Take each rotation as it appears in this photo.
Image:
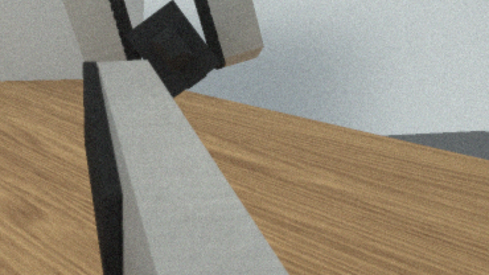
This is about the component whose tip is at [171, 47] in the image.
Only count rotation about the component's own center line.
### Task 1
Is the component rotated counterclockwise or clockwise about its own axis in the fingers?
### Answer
Counterclockwise
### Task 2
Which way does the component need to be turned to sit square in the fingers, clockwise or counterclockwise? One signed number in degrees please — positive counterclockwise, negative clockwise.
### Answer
-19.8
